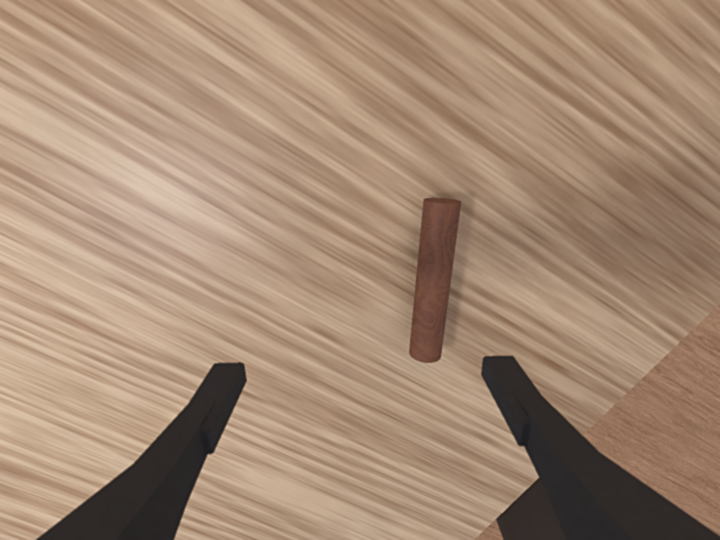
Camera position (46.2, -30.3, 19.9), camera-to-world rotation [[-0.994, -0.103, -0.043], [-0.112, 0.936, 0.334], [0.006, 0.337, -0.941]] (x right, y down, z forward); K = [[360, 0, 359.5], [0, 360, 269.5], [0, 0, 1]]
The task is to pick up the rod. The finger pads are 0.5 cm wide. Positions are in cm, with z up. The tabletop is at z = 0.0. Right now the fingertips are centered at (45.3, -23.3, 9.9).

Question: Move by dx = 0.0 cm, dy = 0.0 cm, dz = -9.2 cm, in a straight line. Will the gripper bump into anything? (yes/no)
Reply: yes
